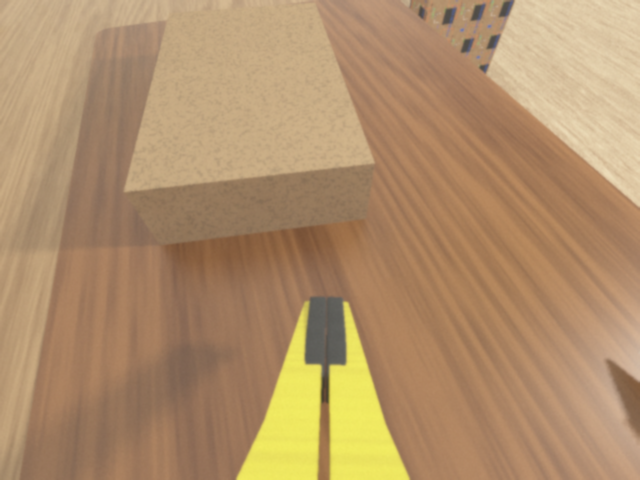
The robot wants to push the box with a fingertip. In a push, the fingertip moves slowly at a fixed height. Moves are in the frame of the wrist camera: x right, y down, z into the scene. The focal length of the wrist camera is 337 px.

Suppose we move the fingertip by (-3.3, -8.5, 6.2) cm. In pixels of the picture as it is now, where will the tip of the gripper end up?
(263, 124)

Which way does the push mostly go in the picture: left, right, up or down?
up

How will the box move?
It slides along with almost no turn.

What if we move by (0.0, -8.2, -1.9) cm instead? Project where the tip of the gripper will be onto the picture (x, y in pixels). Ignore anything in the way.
(327, 43)

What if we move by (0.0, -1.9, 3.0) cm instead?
(325, 251)

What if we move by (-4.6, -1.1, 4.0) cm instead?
(225, 267)

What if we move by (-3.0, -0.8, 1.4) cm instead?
(247, 279)

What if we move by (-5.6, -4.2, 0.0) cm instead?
(166, 188)

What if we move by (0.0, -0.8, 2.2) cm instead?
(325, 278)
